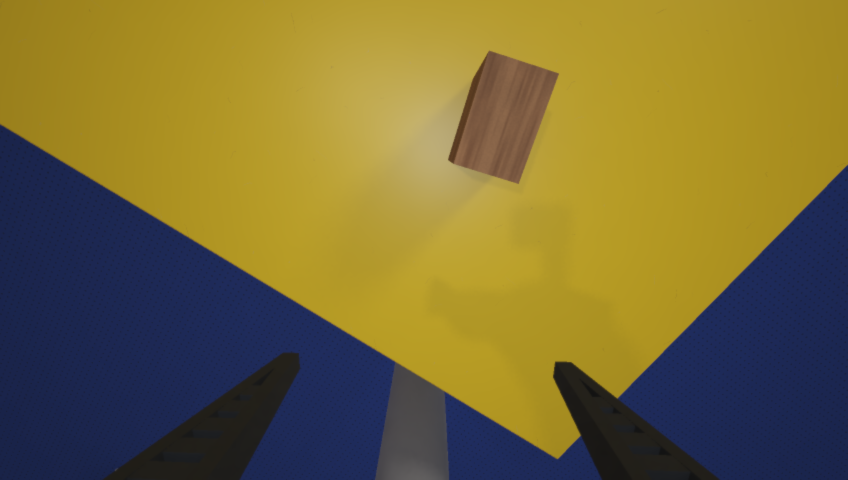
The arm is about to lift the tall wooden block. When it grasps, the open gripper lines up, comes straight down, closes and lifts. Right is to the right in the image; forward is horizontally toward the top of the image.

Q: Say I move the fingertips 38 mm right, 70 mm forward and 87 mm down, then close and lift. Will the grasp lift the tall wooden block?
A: No.

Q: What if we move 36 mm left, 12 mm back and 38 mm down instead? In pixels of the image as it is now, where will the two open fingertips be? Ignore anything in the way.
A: [246, 328] and [419, 334]

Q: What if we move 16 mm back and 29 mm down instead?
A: [335, 351] and [522, 357]

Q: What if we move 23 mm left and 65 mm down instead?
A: [302, 273] and [450, 277]

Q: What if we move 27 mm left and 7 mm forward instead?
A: [192, 335] and [449, 343]
